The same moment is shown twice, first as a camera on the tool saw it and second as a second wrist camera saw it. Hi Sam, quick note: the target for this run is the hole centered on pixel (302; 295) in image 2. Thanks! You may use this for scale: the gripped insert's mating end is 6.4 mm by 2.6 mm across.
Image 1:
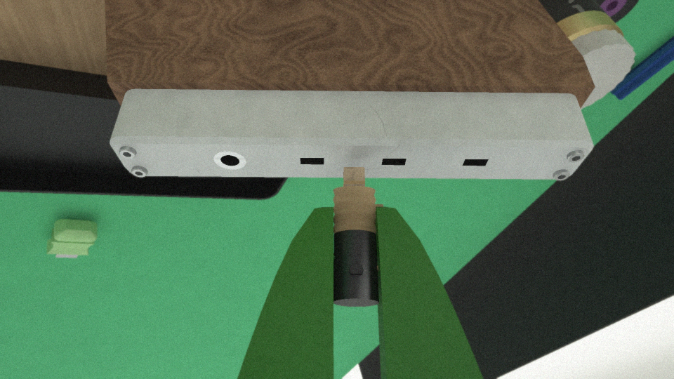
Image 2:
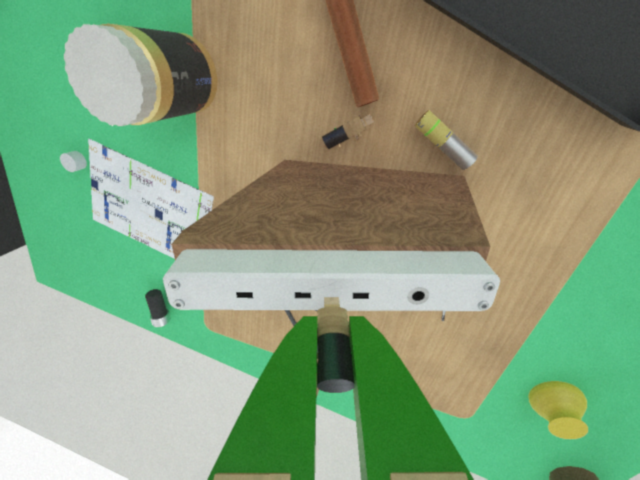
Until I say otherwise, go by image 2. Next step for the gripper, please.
Move the gripped insert 12.5 mm left. Then push it straight in.
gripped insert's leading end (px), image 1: x=353, y=169
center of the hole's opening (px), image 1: x=393, y=161
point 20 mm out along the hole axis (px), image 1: x=398, y=218
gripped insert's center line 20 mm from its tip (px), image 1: x=354, y=226
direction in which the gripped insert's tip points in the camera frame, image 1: [0.01, -0.85, 0.53]
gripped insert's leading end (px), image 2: x=331, y=299
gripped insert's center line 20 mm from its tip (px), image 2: x=333, y=333
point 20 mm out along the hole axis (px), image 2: x=300, y=328
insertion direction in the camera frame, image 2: [-0.01, -0.47, 0.88]
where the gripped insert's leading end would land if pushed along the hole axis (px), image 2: x=331, y=295
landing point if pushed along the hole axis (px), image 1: x=353, y=162

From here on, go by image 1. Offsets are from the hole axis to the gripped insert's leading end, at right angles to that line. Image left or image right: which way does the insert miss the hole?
Image left

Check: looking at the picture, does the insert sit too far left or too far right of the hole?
Too far left
